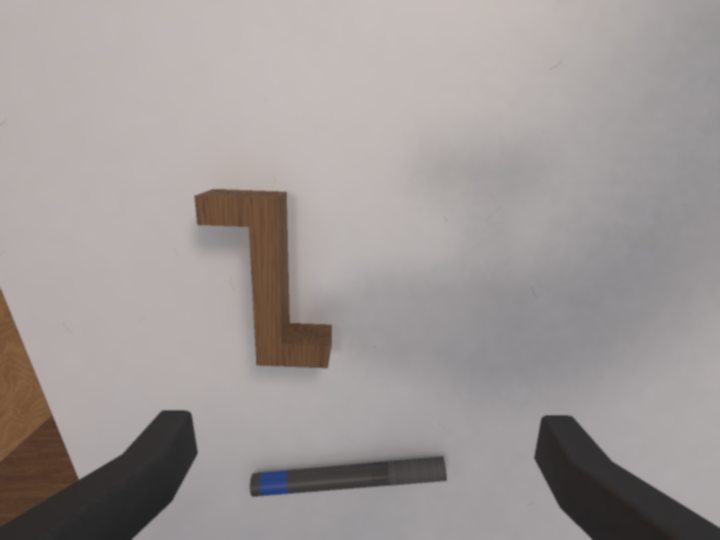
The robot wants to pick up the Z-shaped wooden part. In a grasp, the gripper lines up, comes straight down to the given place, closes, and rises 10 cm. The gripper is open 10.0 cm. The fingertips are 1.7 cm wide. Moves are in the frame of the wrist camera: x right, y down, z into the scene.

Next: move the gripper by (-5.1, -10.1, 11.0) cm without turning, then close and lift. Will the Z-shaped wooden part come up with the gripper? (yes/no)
no

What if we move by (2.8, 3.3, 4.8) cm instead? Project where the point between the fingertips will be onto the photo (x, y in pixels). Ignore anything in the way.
(430, 468)

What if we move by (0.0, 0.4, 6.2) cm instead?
(363, 388)

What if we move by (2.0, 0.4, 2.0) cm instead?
(422, 424)

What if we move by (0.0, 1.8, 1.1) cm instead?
(364, 476)

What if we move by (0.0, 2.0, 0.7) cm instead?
(364, 490)

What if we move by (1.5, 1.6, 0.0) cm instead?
(416, 489)

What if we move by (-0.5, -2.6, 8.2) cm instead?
(353, 314)

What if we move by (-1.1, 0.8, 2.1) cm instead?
(333, 433)
